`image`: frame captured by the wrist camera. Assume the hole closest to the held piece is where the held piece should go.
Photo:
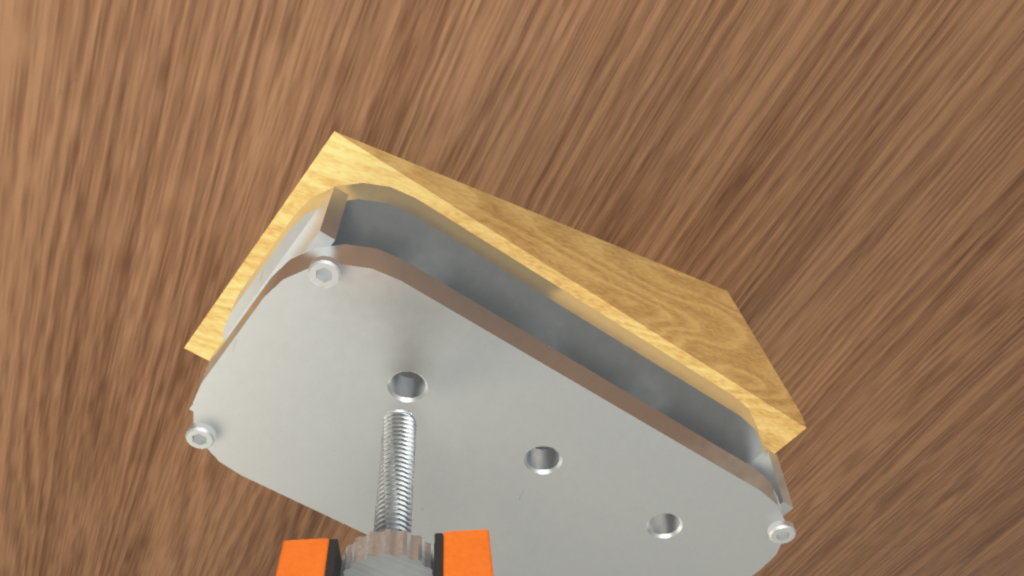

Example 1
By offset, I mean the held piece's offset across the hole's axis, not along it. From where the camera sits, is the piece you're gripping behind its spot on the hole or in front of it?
Behind

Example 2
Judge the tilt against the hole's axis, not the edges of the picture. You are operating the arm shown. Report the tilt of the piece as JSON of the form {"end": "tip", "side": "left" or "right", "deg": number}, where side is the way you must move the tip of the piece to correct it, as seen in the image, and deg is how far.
{"end": "tip", "side": "right", "deg": 3}

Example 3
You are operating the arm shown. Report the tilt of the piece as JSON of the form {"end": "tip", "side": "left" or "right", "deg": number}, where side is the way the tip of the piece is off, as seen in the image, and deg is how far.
{"end": "tip", "side": "left", "deg": 3}
